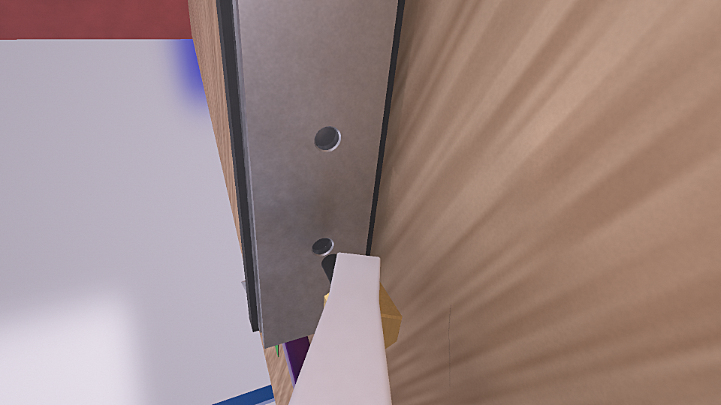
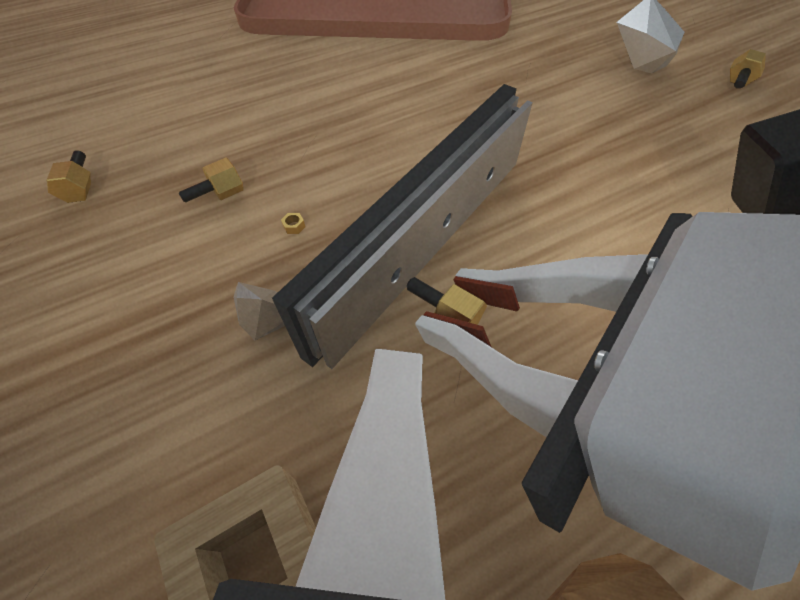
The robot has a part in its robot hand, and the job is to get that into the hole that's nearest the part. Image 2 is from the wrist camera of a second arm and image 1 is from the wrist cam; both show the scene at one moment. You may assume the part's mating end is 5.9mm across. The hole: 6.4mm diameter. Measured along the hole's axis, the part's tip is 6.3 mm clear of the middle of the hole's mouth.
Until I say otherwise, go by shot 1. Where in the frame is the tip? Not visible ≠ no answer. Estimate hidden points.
[329, 259]
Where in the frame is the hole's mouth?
[322, 247]
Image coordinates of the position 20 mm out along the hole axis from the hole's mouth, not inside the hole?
[347, 293]
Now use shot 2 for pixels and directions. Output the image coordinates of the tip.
[409, 282]
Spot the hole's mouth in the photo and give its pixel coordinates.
[396, 275]
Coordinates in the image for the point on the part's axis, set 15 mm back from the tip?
[442, 302]
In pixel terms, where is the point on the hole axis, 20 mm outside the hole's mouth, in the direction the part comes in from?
[439, 301]
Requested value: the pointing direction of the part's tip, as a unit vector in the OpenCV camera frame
[-0.80, -0.50, 0.34]
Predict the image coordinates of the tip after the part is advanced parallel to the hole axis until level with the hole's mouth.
[396, 275]
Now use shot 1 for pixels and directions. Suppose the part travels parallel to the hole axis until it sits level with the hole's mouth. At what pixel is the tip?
[322, 246]
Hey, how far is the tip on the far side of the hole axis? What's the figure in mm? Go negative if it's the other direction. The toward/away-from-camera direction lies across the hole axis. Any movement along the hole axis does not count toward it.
-0.2
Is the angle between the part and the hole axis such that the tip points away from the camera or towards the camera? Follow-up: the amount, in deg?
0°
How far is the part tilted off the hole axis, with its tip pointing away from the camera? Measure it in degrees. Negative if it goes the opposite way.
0
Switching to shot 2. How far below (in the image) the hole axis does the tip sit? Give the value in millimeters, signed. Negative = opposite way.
-0.2
